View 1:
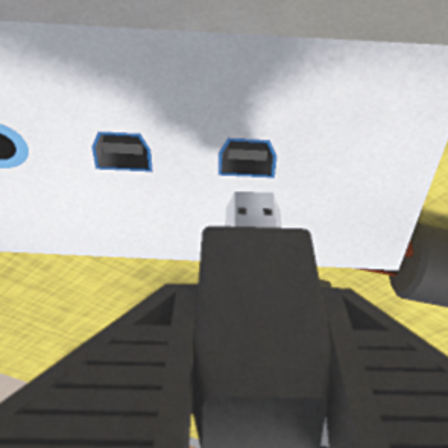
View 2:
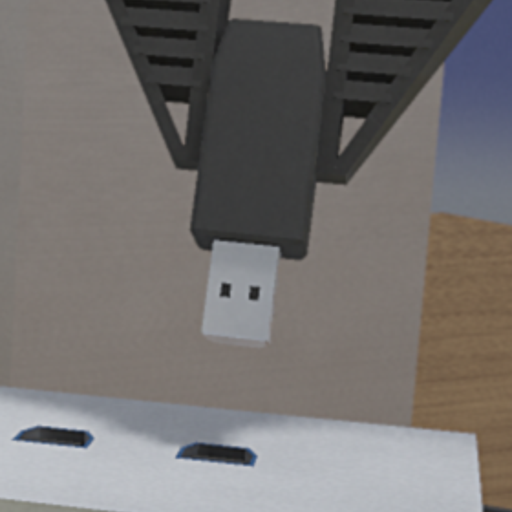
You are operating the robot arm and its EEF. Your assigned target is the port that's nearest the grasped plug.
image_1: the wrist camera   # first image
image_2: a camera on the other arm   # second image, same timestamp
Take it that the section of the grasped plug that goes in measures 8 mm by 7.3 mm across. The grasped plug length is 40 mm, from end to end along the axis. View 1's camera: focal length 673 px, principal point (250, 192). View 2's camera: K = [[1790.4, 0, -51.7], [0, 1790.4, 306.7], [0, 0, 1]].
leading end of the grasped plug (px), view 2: (236, 341)
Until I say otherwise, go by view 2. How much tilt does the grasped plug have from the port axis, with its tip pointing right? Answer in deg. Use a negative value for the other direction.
-3
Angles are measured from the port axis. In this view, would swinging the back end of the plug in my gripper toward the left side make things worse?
No
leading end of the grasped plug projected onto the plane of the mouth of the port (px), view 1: (254, 146)
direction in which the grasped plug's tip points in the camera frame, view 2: [-0.15, 0.98, -0.13]
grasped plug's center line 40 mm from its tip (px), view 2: (276, 33)
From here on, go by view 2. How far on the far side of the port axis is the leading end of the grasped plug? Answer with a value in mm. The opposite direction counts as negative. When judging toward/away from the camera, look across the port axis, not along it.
2.8
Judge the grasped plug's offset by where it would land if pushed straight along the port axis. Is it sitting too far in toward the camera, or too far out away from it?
Too far out away from it
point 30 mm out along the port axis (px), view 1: (242, 318)
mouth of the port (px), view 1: (247, 158)
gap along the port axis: 13.8 mm
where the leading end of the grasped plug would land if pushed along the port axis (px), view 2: (228, 448)
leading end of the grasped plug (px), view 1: (252, 212)
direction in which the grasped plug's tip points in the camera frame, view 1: [-0.02, -0.50, 0.87]
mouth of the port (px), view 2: (218, 453)
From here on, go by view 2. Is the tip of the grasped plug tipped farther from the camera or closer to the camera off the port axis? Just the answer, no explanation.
closer
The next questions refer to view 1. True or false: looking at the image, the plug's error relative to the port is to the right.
True
